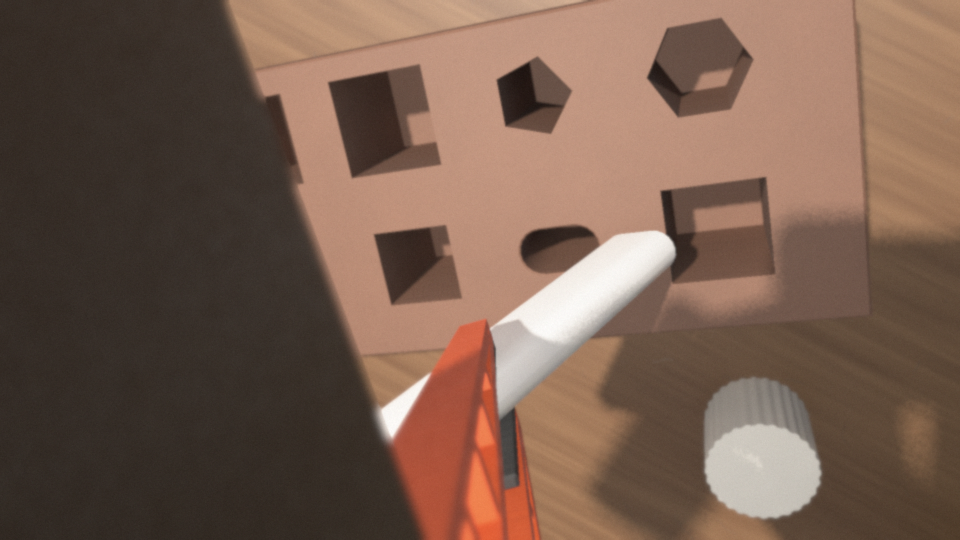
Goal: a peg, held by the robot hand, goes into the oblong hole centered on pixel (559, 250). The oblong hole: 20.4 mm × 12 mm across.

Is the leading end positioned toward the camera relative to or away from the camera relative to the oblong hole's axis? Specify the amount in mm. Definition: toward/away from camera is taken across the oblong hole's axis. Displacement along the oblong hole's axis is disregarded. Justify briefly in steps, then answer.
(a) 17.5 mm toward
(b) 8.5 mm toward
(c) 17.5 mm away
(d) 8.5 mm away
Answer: Leading end at [639, 251], oblong hole at [559, 250]
Gap along the axis ≈ 4.9 mm
Pushed straight in, it lands at [641, 245]
Its miss has a component of 32.2 px toward the camera
Scale that way ≈ 3.79 px/mm
Offset = 32.2 / 3.79 = 8.5 mm
Answer: b
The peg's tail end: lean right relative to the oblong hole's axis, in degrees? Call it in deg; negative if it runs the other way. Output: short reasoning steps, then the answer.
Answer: Leading end at [639, 251]
50 mm back along its center line: [530, 341]
If it were straight, that would be at [621, 338]
The difference has a component of 83.8 px left
At about 5.34 px/mm, that's 83.8 / 5.34 = 15.7 mm
Its tail end leans asin(15.7 / 50) = 18° that way, so its leading end points right
Answer: -18
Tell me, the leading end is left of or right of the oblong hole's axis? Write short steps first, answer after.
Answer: Leading end at [639, 251], oblong hole at [559, 250]
Gap along the axis ≈ 4.9 mm
Pushed straight in, it lands at [641, 245]
Its miss has a component of 75.4 px right
Scale that way ≈ 4.04 px/mm
Offset = 75.4 / 4.04 = 18.7 mm
Answer: right
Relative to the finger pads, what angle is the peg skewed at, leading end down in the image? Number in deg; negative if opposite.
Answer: 1
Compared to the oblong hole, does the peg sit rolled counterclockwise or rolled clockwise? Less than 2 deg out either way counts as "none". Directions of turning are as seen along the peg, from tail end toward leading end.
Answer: counterclockwise
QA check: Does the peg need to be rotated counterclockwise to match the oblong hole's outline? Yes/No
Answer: No
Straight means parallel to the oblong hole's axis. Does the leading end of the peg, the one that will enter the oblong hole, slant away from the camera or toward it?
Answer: toward
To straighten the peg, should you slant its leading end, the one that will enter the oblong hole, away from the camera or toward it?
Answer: away
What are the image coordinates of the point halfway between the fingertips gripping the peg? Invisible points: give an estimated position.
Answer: [490, 377]
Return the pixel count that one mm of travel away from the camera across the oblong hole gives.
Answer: 3.7
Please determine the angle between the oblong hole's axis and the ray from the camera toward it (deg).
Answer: 21 deg
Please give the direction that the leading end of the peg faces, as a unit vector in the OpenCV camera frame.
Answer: [0.57, -0.37, 0.73]
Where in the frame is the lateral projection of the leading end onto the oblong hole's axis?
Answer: [556, 256]
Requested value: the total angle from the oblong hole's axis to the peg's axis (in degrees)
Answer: 21 deg
